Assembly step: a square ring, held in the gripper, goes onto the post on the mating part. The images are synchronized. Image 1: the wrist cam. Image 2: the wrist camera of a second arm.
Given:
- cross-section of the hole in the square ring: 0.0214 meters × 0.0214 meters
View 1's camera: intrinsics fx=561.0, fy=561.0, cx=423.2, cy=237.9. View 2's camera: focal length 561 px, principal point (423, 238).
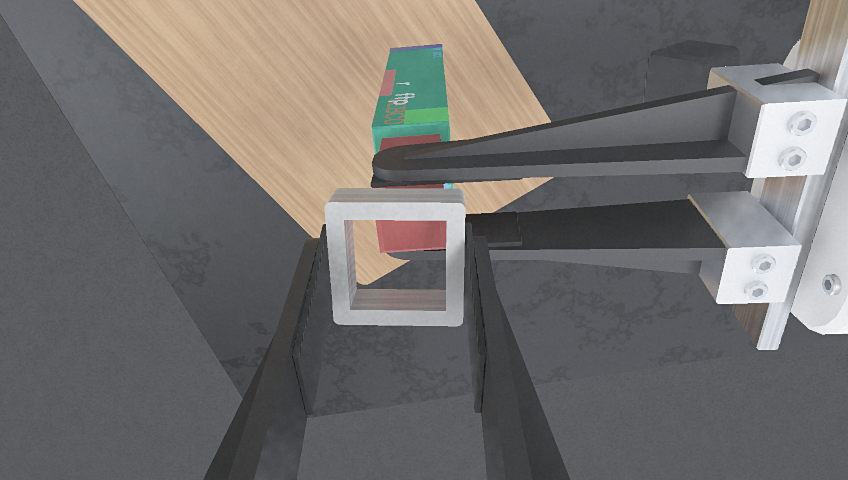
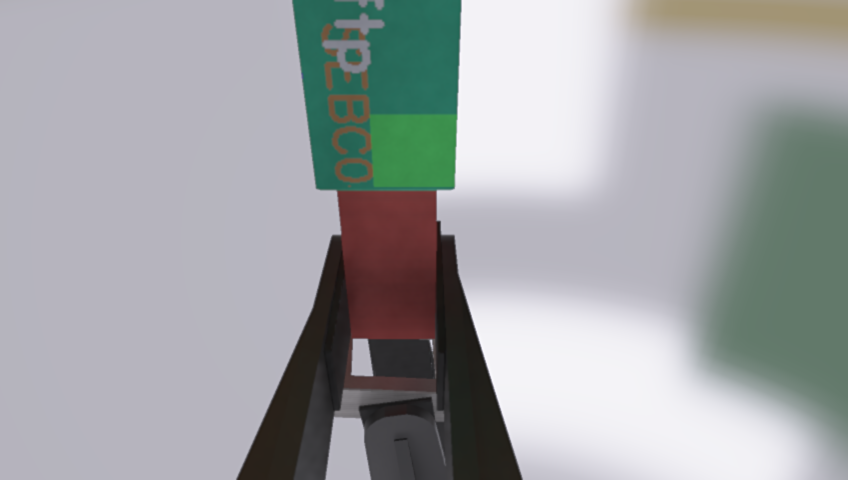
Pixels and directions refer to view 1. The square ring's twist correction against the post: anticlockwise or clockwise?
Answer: The twist correction is anticlockwise.
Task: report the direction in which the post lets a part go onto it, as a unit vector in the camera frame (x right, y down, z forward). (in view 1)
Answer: [0.01, -0.52, 0.86]
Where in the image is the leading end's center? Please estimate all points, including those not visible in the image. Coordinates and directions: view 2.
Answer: (398, 341)
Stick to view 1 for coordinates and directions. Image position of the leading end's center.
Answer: (400, 248)
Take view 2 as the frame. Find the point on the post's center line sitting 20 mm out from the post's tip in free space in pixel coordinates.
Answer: (397, 375)
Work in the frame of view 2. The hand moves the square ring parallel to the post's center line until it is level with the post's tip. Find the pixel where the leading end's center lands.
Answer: (396, 309)
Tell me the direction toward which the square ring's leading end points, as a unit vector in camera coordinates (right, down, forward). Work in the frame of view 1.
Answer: [0.04, -0.38, 0.92]
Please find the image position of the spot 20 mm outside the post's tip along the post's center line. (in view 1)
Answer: (408, 270)
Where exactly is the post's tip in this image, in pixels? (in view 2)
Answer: (395, 315)
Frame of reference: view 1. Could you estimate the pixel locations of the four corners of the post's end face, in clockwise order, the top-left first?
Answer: (377, 200), (437, 196), (441, 247), (384, 250)
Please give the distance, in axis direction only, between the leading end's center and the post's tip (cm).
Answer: 1.03 cm
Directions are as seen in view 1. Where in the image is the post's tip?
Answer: (410, 224)
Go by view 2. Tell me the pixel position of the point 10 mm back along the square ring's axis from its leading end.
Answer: (393, 369)
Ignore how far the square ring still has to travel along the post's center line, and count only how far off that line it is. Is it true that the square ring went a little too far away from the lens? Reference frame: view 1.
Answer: Yes
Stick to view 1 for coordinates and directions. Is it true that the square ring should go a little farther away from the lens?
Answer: No
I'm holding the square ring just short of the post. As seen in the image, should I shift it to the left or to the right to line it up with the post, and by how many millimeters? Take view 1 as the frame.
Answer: To the right, 2.1 mm
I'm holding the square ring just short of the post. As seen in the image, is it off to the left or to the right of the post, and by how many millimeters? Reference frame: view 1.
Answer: To the left, 2.1 mm
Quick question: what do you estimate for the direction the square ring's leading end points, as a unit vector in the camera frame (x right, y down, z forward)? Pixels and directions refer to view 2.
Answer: [0.16, -0.79, -0.59]
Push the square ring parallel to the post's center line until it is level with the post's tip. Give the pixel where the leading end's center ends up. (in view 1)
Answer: (401, 226)
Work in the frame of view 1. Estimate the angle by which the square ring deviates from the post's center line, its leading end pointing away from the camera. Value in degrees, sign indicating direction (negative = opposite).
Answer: 9
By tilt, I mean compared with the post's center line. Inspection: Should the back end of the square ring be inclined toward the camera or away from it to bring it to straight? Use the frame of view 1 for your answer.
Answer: The back end should be inclined 9° away from the camera.
